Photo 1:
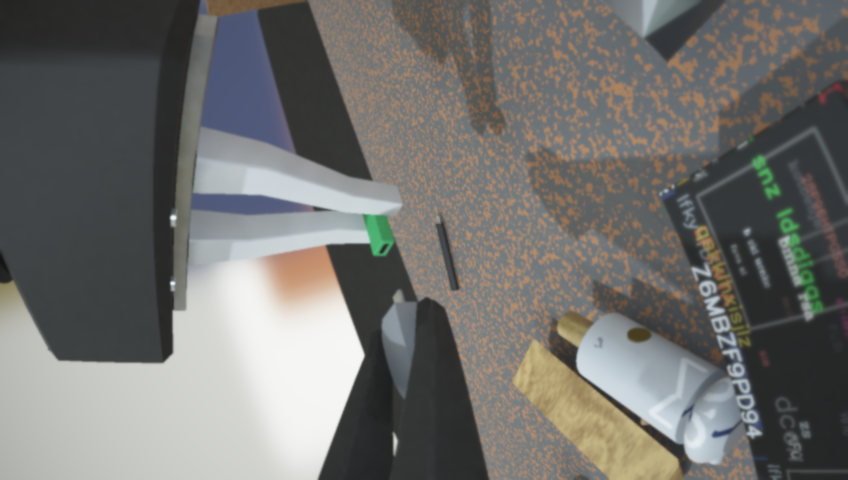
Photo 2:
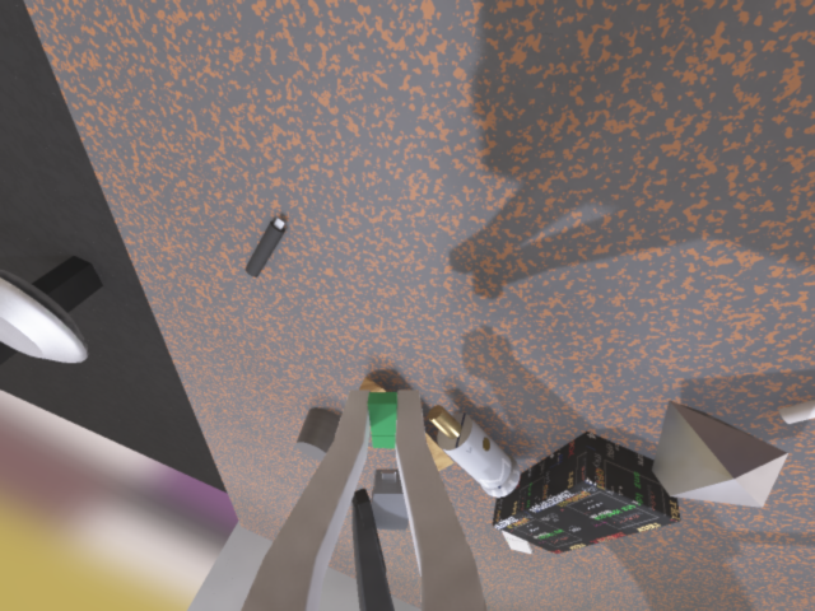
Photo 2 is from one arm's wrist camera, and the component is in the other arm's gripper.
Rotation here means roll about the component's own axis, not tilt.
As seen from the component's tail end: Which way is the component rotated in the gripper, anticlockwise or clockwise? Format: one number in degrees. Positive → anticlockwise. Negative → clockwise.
23
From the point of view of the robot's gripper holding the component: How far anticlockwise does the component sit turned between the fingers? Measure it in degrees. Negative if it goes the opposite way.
23
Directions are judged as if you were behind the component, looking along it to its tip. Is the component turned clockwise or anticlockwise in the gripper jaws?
anticlockwise
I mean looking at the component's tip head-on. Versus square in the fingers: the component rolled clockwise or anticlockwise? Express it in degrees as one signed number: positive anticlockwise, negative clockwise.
-23
